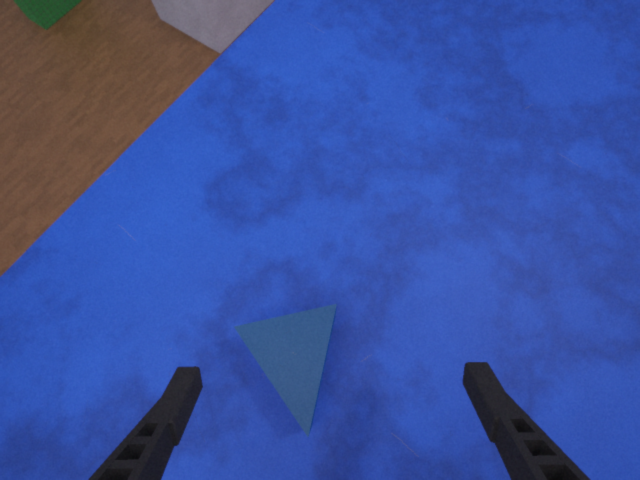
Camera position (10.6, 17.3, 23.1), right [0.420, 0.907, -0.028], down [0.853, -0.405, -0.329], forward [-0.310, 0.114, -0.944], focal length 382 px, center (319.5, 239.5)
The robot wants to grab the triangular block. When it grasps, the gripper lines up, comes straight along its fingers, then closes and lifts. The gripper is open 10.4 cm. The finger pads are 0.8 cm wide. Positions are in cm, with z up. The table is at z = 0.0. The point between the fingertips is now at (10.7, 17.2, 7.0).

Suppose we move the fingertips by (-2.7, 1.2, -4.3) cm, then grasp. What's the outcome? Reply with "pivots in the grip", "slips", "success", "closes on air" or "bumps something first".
success

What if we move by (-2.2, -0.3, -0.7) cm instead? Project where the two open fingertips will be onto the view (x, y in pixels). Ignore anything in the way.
(184, 332) and (424, 328)

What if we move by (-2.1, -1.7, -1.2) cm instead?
(158, 348) and (394, 344)
